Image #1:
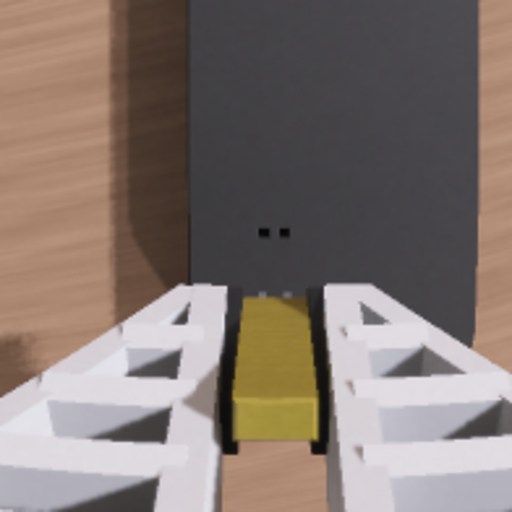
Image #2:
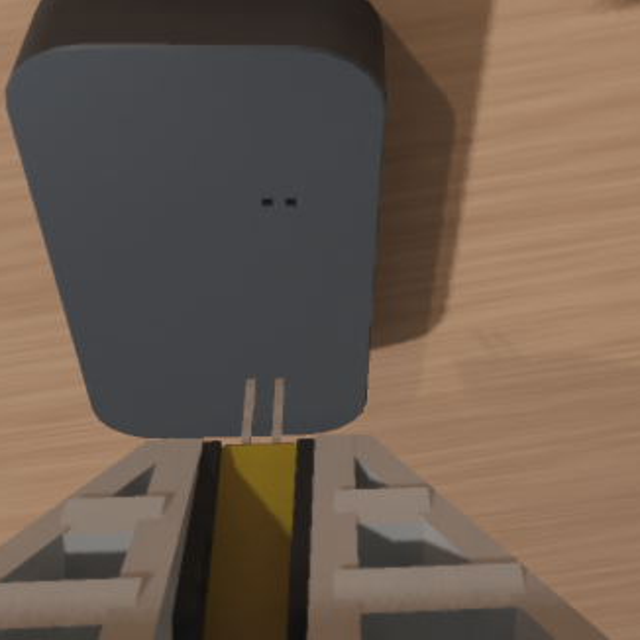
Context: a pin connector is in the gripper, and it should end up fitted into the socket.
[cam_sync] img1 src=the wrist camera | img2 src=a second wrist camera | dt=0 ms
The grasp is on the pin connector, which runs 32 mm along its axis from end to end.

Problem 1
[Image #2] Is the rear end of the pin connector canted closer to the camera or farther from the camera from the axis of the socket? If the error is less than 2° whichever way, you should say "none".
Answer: none

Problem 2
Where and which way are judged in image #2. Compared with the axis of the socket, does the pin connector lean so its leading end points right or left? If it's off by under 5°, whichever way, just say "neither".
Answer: neither

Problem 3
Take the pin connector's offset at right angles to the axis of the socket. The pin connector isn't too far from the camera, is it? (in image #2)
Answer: No, it isn't.

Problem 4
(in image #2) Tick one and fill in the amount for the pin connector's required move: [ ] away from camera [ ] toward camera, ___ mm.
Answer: Away from camera, 2.0 mm
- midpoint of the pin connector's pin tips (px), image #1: (275, 295)
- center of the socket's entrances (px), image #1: (274, 233)
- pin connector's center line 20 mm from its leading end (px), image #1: (275, 362)
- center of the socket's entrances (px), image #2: (280, 202)
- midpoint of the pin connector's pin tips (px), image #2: (265, 381)
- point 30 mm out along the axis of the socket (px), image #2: (260, 505)
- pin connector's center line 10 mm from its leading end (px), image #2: (257, 502)
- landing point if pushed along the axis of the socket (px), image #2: (278, 191)
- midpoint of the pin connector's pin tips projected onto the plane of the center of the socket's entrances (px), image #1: (275, 248)
